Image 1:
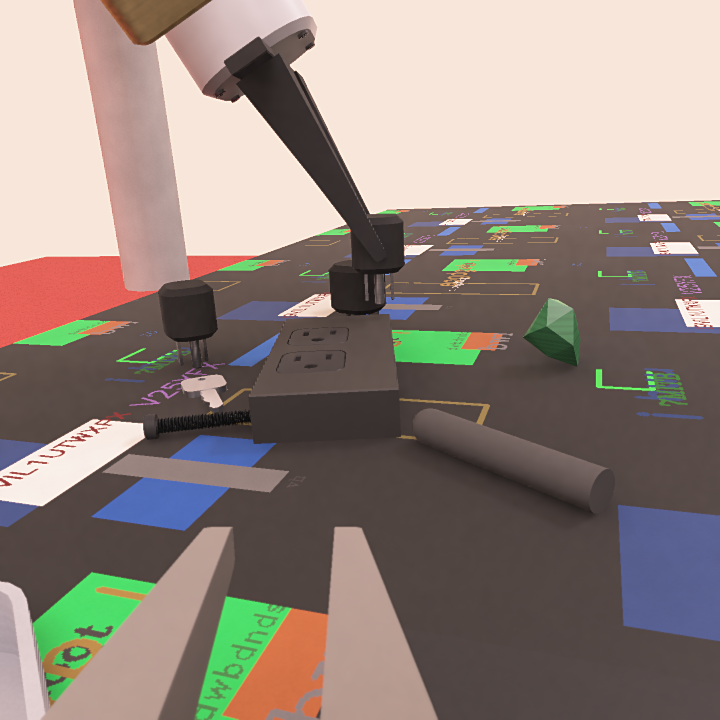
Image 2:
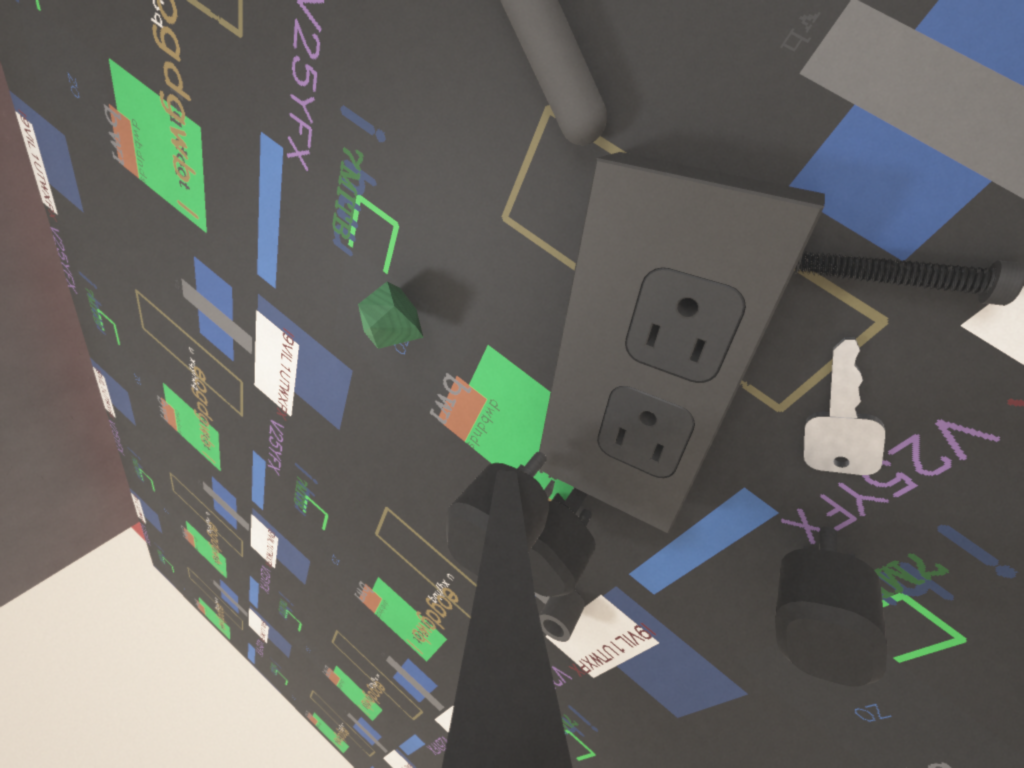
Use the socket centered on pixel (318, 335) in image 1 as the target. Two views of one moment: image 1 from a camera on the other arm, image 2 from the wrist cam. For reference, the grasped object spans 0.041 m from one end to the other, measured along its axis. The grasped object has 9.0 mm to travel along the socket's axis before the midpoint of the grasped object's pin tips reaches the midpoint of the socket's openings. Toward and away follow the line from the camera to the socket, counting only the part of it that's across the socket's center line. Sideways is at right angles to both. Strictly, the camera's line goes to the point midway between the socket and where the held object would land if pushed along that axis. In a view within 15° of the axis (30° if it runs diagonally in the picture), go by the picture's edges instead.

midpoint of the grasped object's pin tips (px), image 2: (538, 468)
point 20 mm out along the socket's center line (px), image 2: (622, 469)
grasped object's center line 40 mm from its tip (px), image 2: (476, 547)
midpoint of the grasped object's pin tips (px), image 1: (380, 301)
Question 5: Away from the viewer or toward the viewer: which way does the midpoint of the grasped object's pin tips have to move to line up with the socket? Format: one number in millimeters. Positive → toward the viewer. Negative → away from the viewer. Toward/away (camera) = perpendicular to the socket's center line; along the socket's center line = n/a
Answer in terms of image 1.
24.5
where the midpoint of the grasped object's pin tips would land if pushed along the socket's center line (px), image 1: (380, 319)
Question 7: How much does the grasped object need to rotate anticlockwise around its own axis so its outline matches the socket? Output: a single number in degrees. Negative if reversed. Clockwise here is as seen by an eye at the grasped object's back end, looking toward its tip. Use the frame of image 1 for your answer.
0
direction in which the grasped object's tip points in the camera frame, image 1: [0.05, 0.96, 0.29]
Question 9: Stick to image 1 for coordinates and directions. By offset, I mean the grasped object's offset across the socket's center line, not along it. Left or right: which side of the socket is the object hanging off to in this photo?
right
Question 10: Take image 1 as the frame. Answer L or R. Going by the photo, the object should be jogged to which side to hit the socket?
L
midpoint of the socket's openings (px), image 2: (642, 433)
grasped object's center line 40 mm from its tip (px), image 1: (376, 218)
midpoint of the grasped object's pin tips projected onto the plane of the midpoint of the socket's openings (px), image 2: (549, 454)
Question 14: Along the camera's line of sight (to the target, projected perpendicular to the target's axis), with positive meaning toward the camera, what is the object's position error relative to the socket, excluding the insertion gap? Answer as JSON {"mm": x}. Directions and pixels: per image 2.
{"mm": -31.9}
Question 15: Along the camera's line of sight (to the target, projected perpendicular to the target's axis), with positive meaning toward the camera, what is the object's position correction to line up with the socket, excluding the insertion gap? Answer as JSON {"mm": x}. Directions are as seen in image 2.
{"mm": 31.9}
